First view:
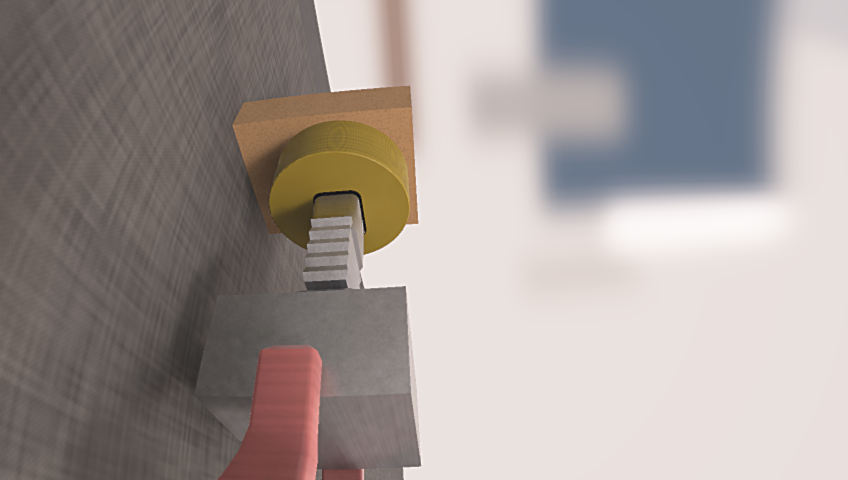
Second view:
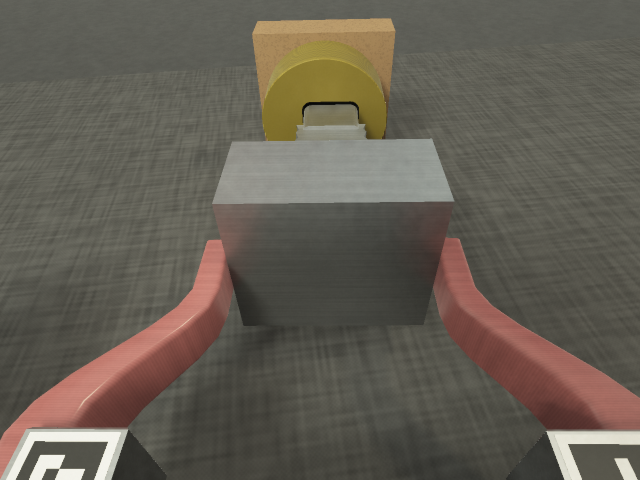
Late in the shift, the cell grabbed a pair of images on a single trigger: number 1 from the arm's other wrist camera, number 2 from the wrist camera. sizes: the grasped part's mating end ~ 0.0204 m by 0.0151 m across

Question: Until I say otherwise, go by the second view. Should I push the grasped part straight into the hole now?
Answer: Yes. It's lined up and straight, so guide it straight in.
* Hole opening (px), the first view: [340, 215]
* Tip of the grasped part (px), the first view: [340, 215]
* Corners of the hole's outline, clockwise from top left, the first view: [312, 194], [358, 190], [366, 235], [324, 237]
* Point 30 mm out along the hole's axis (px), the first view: [334, 282]
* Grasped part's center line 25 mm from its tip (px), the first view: [335, 270]
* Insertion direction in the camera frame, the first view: [-0.06, -0.72, 0.69]
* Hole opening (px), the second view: [330, 121]
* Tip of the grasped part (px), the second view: [330, 122]
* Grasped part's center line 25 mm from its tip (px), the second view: [331, 156]
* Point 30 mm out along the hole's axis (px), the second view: [331, 164]
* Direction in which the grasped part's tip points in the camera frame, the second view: [0.01, -0.69, 0.73]
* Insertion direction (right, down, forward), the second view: [0.01, -0.69, 0.73]
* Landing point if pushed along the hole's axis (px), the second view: [330, 121]
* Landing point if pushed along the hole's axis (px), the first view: [340, 215]
